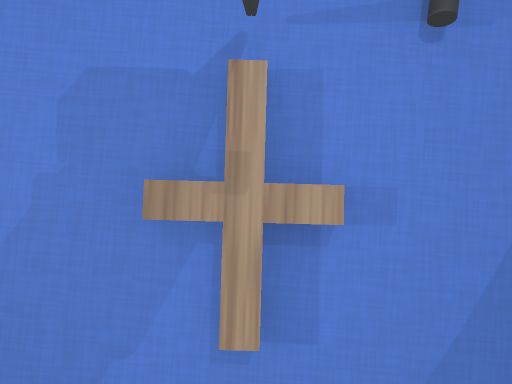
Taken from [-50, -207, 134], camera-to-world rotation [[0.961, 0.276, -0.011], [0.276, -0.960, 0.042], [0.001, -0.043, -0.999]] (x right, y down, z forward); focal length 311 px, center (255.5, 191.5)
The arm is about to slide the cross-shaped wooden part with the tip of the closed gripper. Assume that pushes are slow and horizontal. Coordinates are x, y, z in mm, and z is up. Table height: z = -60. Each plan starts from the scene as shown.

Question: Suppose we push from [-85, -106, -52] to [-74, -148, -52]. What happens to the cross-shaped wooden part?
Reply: It slides along with almost no turn.

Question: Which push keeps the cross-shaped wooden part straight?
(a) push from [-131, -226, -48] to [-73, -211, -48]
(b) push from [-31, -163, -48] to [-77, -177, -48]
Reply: (a)

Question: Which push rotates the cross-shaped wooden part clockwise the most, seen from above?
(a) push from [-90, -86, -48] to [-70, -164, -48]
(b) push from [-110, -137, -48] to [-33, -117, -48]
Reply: (b)

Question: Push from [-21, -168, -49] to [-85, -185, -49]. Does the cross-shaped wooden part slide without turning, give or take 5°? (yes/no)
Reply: no

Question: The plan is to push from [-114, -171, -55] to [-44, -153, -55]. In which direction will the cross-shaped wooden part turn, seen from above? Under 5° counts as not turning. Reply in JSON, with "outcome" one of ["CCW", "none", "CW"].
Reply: {"outcome": "CW"}

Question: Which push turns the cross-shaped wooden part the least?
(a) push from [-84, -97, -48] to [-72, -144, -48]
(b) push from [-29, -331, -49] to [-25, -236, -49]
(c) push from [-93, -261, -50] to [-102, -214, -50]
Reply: (a)

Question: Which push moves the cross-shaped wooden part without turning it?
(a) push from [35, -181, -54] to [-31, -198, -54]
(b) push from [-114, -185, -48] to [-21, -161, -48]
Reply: (a)

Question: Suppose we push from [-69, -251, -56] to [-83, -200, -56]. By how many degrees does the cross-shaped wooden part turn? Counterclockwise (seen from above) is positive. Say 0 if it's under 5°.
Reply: -20

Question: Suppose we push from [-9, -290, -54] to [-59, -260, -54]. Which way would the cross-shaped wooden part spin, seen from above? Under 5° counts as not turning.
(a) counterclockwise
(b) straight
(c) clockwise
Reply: c
